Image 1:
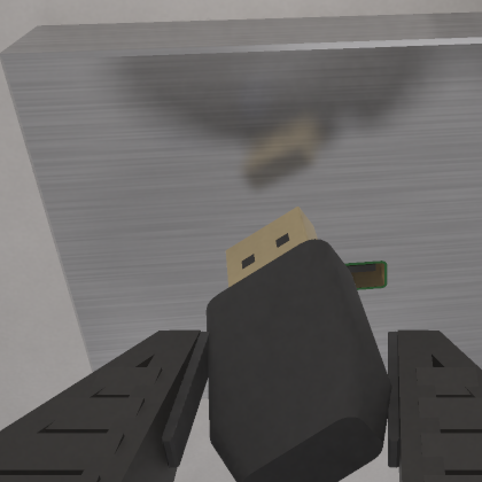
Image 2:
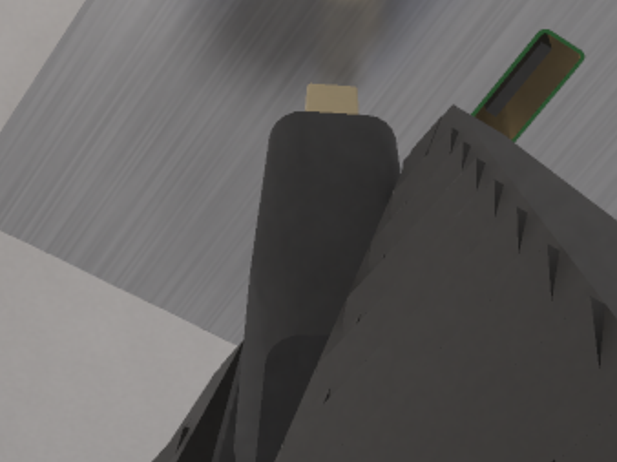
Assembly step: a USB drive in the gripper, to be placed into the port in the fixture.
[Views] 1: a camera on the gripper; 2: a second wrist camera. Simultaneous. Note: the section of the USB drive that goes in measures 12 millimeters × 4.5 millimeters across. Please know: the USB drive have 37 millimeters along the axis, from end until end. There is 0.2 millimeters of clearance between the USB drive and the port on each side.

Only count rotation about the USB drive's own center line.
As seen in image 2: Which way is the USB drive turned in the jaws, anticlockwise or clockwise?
Anticlockwise
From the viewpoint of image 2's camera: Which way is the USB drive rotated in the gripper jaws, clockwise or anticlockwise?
Anticlockwise
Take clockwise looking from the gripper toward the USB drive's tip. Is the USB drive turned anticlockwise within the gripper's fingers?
Yes
